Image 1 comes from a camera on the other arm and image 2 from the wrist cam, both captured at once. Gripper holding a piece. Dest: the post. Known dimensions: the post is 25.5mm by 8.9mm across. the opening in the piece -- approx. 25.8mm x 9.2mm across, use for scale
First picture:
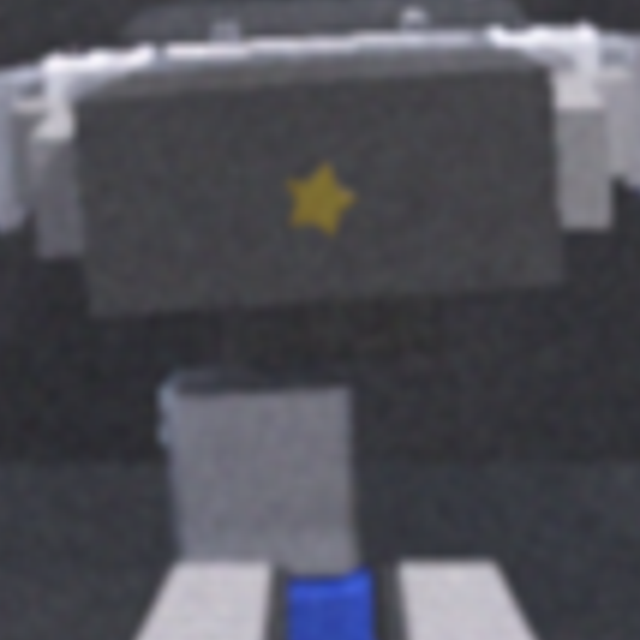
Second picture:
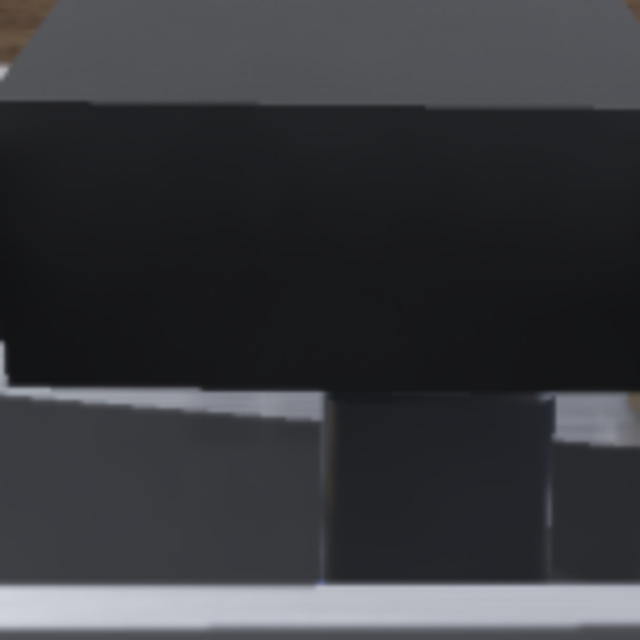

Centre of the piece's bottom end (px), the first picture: [333, 347]
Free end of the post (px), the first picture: [254, 371]
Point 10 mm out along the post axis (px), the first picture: [249, 299]
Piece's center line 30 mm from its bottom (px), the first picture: [317, 129]
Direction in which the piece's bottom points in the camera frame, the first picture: [0.07, 0.95, 0.31]
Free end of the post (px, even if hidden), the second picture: [438, 364]
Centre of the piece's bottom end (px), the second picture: [338, 357]
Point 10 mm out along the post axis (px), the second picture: [439, 280]
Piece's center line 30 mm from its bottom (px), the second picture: [342, 95]
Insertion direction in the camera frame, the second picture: [0.00, 0.97, 0.26]
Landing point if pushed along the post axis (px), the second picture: [338, 374]
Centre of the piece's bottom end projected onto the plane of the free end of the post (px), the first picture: [334, 362]
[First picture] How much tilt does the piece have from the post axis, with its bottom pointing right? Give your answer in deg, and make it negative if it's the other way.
1
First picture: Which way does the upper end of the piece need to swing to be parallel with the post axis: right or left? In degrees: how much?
Right, 1°
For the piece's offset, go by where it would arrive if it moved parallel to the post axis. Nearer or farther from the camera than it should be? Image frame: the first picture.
farther
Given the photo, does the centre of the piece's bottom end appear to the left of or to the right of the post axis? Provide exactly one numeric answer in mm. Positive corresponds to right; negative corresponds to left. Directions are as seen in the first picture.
11
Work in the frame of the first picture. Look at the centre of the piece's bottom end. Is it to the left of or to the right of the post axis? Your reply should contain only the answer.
Right
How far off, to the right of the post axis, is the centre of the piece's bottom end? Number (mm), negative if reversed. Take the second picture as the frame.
-11
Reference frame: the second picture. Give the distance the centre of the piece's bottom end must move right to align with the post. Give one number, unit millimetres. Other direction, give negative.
11
